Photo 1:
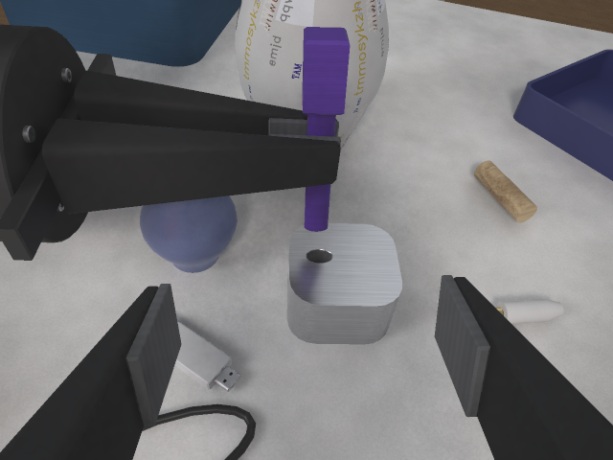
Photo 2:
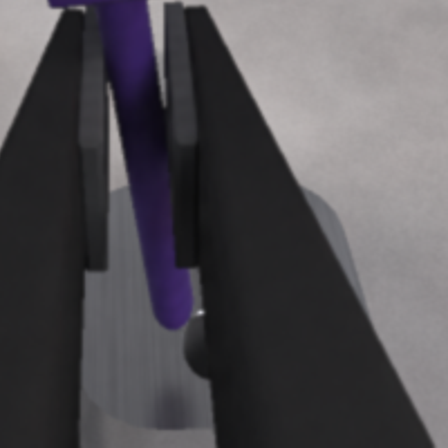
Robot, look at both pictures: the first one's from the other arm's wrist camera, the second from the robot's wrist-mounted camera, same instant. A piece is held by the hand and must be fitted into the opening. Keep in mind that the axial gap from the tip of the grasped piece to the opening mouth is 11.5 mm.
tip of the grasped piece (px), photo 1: (315, 228)
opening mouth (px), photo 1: (319, 256)
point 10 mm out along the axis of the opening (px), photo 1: (321, 240)
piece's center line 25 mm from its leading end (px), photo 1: (318, 176)
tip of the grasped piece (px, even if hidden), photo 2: (172, 302)
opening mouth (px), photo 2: (207, 344)
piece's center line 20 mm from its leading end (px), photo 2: (154, 194)
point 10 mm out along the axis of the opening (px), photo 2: (208, 295)
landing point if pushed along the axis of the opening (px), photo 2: (173, 359)
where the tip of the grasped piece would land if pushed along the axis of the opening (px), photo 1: (313, 246)
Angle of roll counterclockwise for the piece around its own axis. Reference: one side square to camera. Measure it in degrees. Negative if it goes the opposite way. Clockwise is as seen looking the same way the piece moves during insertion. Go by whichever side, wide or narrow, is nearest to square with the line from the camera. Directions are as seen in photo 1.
4
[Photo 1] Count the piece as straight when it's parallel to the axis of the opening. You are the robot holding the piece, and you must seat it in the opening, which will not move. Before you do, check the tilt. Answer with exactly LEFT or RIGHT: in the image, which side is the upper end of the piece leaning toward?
LEFT
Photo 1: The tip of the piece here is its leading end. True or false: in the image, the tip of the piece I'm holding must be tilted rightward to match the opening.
False
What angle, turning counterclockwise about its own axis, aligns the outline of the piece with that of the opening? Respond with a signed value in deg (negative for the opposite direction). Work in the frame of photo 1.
0
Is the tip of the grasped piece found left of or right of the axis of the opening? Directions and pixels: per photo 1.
left
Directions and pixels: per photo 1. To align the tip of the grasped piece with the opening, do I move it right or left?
right
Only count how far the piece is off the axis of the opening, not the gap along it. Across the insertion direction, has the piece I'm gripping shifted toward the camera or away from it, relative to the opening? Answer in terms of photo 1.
It has shifted away from the camera.
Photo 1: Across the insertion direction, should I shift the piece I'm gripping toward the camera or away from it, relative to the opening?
I should shift it toward the camera.
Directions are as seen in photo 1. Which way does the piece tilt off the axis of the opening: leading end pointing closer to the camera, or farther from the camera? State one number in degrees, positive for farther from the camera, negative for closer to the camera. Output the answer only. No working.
-6
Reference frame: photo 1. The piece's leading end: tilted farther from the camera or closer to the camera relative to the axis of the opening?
closer
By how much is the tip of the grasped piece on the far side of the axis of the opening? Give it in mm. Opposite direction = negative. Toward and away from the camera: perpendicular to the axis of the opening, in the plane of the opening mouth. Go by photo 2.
-3
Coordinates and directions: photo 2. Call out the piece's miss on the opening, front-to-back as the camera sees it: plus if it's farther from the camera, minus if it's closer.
-3 mm
